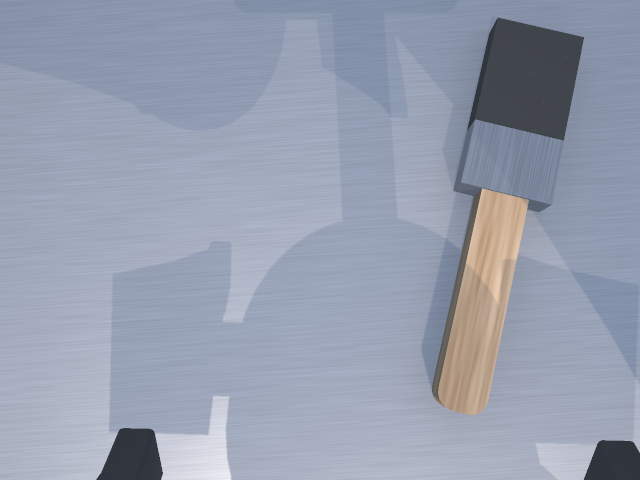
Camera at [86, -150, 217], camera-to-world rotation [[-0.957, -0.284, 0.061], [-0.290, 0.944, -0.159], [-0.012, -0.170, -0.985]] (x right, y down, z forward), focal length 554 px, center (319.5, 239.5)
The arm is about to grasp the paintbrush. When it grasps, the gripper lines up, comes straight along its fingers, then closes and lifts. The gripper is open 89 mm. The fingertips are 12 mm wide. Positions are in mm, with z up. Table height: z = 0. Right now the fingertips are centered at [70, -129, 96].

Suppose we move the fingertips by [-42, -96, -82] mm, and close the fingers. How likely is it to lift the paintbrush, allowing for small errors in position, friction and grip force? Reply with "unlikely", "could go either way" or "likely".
could go either way
